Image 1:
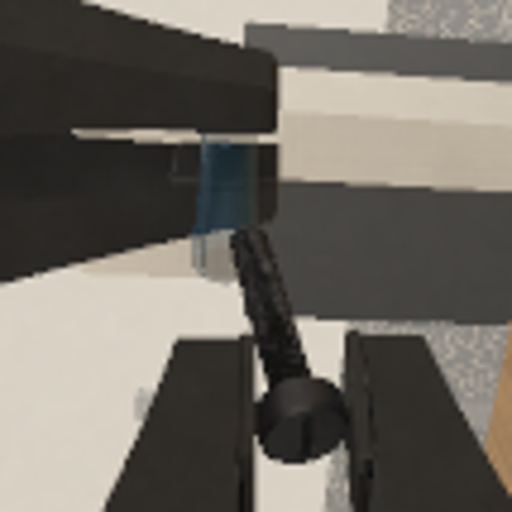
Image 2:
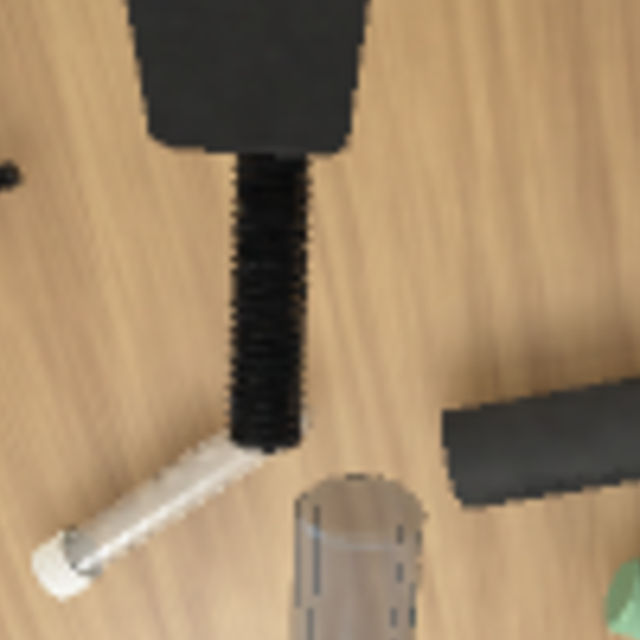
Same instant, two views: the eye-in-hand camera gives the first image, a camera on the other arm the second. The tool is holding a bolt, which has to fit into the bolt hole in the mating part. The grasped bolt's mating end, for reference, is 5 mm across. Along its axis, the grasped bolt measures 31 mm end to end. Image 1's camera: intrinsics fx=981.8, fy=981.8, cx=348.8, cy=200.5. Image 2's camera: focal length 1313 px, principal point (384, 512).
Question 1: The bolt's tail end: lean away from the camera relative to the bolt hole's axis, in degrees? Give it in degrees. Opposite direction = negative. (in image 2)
11.4

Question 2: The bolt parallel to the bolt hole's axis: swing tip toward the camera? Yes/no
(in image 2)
No

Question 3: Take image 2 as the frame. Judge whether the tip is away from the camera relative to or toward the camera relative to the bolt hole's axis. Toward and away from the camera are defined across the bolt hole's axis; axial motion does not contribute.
Away

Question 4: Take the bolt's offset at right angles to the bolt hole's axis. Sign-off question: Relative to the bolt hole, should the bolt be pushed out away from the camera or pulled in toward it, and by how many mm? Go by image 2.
In toward the camera, 3.1 mm
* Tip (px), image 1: (248, 239)
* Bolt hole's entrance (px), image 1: (224, 262)
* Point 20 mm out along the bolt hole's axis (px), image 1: (220, 379)
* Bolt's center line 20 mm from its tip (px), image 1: (283, 358)
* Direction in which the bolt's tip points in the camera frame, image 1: [-0.27, -0.62, 0.74]
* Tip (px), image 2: (265, 440)
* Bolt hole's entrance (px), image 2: (359, 506)
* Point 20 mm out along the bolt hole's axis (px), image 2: (376, 208)
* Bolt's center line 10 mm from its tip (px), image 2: (269, 287)
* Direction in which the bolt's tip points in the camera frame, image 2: [-0.06, 0.92, 0.39]
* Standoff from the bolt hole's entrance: 2.8 mm
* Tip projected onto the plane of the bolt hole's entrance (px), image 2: (264, 476)
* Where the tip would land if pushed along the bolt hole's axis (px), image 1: (248, 225)
